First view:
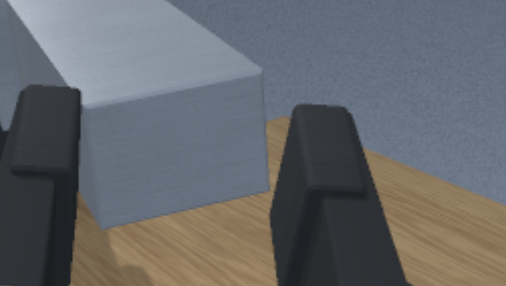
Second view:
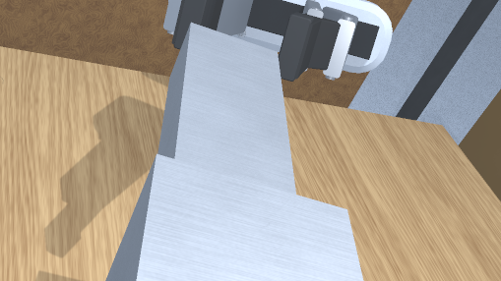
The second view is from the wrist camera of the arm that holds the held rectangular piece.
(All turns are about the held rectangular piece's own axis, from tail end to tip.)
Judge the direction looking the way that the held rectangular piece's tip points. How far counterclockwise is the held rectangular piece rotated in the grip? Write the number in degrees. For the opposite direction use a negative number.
-20
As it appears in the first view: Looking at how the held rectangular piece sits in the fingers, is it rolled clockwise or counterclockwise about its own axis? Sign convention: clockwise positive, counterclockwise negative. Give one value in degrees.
-20
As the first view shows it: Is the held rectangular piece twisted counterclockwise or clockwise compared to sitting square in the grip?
counterclockwise
